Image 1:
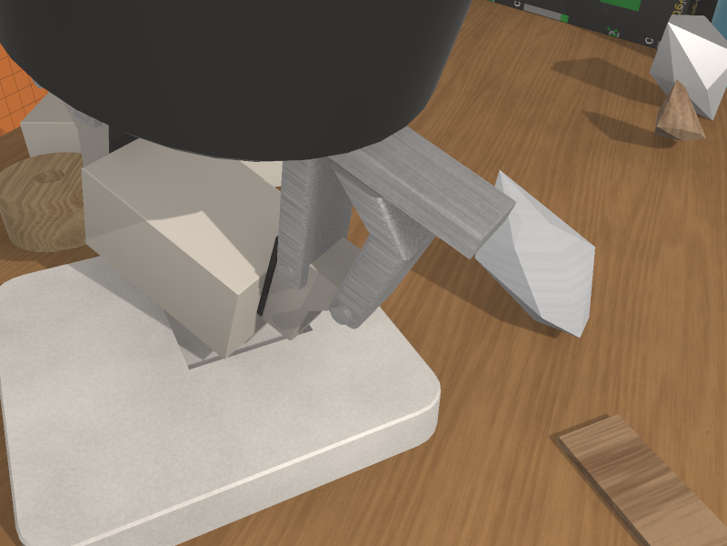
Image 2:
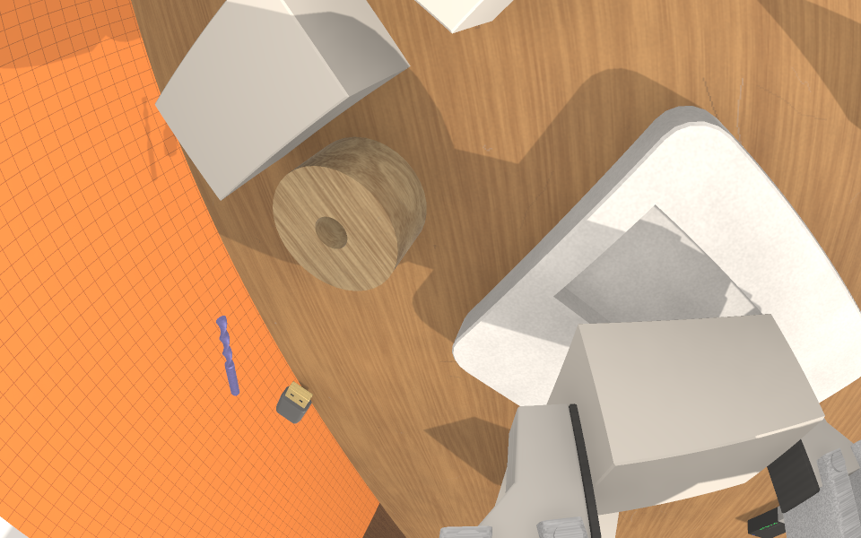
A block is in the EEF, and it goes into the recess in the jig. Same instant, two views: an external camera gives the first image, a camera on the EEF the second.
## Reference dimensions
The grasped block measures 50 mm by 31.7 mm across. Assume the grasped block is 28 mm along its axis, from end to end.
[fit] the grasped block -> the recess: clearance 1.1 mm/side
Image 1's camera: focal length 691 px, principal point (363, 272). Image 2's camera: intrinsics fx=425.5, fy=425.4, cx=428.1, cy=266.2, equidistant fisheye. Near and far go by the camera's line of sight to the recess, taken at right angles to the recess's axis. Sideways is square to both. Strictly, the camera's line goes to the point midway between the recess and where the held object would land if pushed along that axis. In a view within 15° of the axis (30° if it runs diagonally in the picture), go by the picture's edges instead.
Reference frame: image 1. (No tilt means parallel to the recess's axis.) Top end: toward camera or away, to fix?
away
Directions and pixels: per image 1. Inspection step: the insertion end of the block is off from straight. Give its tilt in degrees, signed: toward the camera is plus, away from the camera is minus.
-17.5°
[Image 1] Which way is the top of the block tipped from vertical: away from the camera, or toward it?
toward
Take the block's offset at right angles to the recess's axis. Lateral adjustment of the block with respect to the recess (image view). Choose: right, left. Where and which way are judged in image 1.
Right
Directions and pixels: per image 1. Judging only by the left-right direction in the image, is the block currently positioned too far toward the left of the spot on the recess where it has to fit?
Yes
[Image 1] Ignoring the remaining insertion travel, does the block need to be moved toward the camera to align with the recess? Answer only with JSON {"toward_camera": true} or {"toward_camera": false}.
{"toward_camera": false}
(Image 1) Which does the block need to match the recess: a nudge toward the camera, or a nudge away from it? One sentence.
It needs a nudge away from the camera.
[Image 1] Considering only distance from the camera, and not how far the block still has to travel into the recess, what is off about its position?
It is too close to the camera
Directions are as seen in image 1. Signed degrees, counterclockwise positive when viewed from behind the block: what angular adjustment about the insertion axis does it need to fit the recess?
-28.9
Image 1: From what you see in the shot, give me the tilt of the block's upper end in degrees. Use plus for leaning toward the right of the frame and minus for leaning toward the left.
10.3°
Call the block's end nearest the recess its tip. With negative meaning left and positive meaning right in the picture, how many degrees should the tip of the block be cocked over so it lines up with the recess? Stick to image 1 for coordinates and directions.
10.3°
